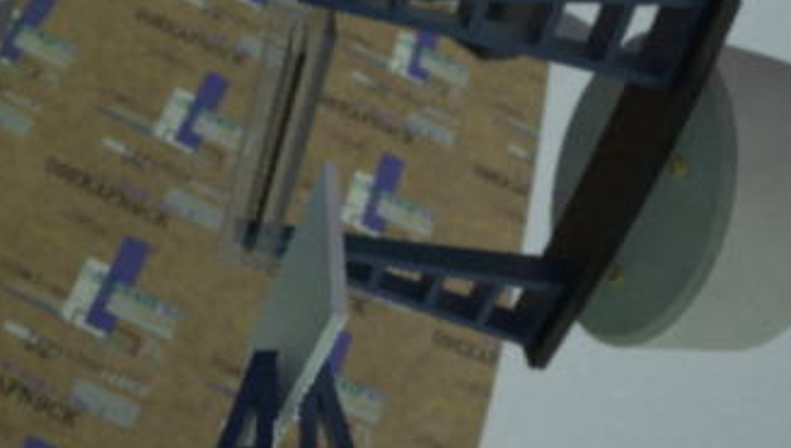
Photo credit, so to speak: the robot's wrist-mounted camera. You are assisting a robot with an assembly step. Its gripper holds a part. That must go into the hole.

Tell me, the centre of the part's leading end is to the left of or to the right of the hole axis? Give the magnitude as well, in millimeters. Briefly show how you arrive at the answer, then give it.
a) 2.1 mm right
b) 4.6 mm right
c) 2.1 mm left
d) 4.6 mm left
Leading end at [288, 260], hole at [271, 161]
Gap along the axis ≈ 16.9 mm
Pushed straight in, it lands at [290, 210]
Its miss has a component of 21.3 px to the right
Scale that way ≈ 4.68 px/mm
Offset = 21.3 / 4.68 = 4.6 mm
Final answer: b
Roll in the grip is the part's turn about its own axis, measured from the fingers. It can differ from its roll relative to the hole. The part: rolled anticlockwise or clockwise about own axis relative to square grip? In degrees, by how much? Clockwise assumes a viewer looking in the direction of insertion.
Clockwise, 17°
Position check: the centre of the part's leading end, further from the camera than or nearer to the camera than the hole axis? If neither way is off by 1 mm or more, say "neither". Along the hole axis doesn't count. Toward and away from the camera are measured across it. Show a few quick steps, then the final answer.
Leading end at [288, 260], hole at [271, 161]
Gap along the axis ≈ 16.9 mm
Pushed straight in, it lands at [290, 210]
Its miss has a component of 48.2 px further from the camera
Scale that way ≈ 3.8 px/mm
Offset = 48.2 / 3.8 = 12.7 mm
Final answer: Further
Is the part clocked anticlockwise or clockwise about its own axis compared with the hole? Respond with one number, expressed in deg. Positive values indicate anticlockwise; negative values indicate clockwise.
-5
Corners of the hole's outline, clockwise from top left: [292, 51], [306, 54], [252, 253], [240, 251]
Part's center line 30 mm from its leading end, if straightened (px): [283, 372]
